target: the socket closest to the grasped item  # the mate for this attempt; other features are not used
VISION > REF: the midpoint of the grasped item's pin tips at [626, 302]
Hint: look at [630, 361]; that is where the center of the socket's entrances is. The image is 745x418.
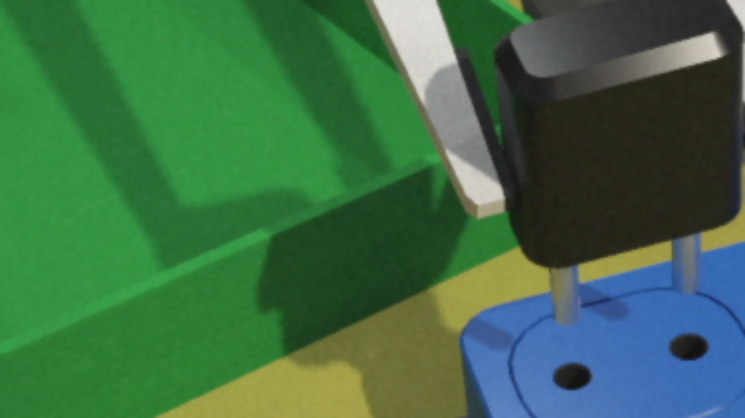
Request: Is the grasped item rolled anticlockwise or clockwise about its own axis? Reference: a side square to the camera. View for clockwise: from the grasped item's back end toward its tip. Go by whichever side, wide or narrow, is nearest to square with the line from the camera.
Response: anticlockwise

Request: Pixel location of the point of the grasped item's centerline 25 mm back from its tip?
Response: [622, 184]

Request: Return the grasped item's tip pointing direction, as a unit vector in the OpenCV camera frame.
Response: [0.24, 0.66, 0.72]

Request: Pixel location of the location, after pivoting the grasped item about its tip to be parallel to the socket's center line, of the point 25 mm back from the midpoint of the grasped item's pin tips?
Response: [623, 183]

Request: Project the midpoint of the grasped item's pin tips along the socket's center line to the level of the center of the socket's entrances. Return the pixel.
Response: [628, 361]
